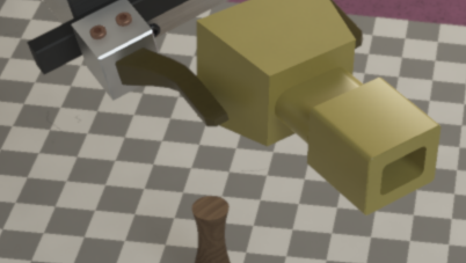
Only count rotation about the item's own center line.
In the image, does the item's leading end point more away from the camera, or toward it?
toward
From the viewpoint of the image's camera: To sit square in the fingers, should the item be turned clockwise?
no
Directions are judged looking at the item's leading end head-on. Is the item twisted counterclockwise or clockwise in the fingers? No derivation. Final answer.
clockwise
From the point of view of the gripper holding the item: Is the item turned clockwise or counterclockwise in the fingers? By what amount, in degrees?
counterclockwise, 14°
